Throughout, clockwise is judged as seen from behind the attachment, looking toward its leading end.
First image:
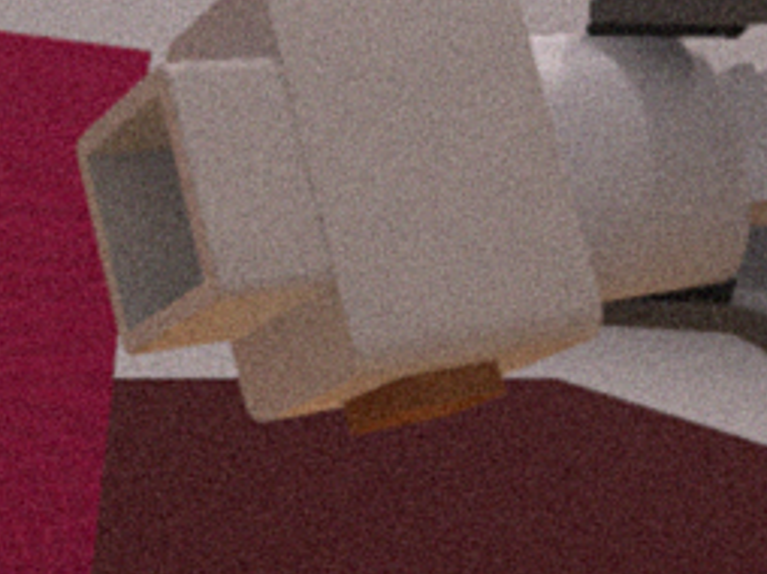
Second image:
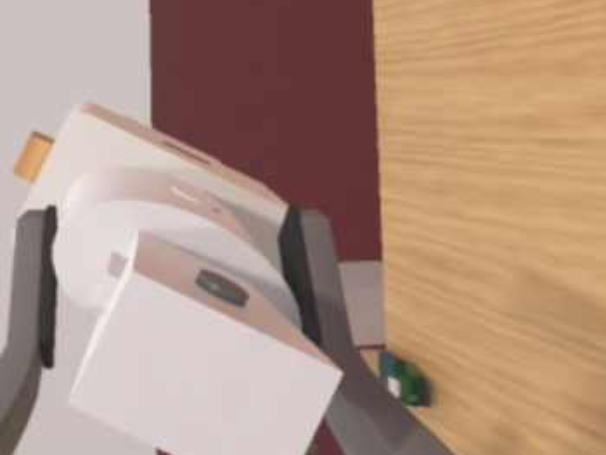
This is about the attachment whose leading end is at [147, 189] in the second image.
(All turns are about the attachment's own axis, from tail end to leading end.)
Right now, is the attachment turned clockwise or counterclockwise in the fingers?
Clockwise
